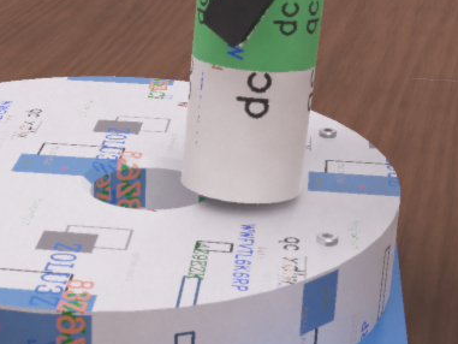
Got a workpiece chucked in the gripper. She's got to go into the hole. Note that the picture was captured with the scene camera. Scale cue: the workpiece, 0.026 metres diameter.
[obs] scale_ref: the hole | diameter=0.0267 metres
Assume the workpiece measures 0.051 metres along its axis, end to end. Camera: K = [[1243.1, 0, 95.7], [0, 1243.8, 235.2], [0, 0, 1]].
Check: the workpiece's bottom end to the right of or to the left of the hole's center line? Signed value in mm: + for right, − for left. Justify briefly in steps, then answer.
Tip at (240, 186), hole at (149, 181)
Gap along the axis ≈ 1.6 mm
Pushed straight in, it lands at (239, 192)
Its miss has a component of 90.2 px right
Scale that way ≈ 4.54 px/mm
Offset = 90.2 / 4.54 = 19.9 mm
Answer: 19.9
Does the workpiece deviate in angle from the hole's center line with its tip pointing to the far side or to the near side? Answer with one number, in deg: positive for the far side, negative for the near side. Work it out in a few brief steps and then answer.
If it were straight, the workpiece would be seen about 67° from end-on
It's seen about 74° from end-on
Its rear end leans 74 - 67 = 7° to the far side, so its tip points to the near side
Answer: -7
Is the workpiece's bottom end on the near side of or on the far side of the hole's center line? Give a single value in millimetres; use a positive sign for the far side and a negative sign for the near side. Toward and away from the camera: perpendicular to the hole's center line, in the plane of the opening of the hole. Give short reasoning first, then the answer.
Tip at (240, 186), hole at (149, 181)
Gap along the axis ≈ 1.6 mm
Pushed straight in, it lands at (239, 192)
Its miss has a component of 8.1 px to the near side
Scale that way ≈ 1.78 px/mm
Offset = 8.1 / 1.78 = 4.6 mm
Answer: -4.6
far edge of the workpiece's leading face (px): (238, 169)
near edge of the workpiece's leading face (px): (242, 204)
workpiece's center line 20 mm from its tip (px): (249, 96)
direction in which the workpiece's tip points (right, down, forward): [-0.06, 0.94, 0.33]
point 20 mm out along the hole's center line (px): (151, 96)
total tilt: 7 degrees
